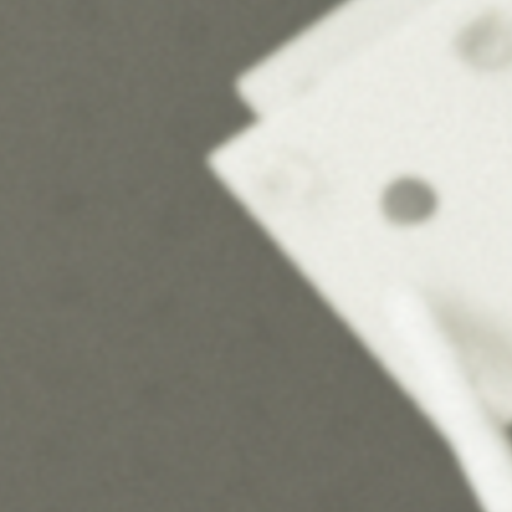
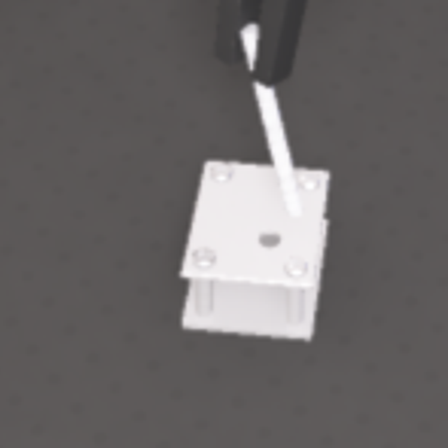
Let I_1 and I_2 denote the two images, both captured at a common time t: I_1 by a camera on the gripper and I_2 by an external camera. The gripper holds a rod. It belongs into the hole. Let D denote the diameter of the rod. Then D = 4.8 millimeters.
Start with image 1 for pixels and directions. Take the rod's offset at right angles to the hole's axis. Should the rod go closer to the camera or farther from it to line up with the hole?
Closer
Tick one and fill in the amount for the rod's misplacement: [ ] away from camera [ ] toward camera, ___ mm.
Away from camera, 10.3 mm
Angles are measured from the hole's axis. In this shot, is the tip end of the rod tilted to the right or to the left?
It's tilted to the left.
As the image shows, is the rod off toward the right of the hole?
Yes
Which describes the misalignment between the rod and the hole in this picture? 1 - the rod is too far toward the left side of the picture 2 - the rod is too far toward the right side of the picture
2
